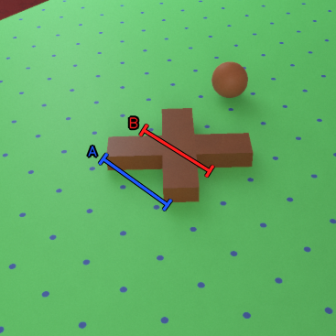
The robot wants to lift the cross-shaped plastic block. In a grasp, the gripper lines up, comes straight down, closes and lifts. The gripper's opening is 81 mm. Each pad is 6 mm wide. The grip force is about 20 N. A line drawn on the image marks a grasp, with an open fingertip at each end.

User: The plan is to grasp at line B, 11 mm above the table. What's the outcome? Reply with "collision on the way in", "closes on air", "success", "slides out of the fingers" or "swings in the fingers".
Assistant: success
